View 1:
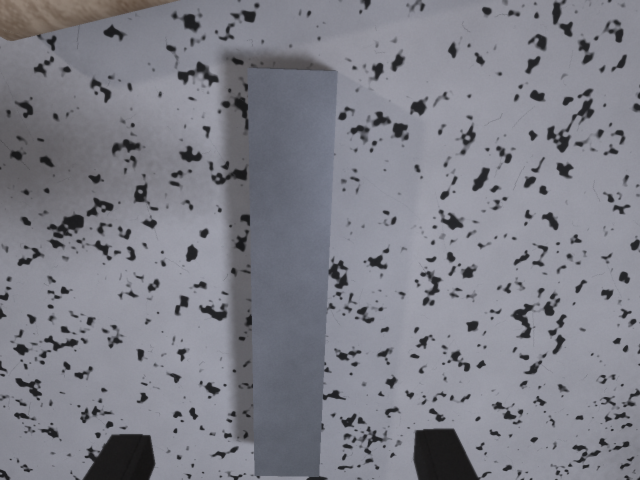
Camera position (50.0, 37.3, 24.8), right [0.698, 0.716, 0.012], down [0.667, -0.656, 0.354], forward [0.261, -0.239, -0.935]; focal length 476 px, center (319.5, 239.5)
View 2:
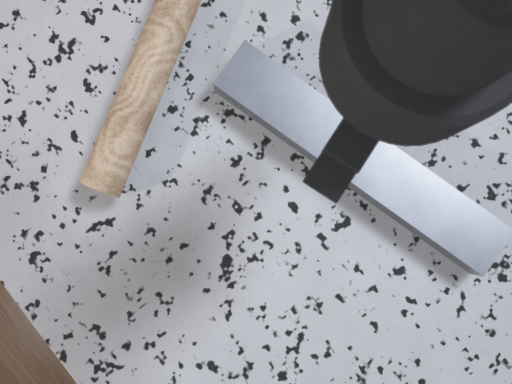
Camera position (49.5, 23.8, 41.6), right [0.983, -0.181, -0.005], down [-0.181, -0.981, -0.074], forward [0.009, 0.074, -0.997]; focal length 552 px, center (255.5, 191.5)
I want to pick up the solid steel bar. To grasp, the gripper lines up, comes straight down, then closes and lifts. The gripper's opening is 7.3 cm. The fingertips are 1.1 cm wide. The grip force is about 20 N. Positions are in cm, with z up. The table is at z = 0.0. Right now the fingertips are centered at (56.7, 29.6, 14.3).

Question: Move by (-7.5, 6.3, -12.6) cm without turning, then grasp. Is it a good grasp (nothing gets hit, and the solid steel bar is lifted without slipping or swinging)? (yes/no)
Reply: no

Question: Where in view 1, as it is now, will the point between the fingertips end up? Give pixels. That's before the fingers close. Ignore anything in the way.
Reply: (278, 68)
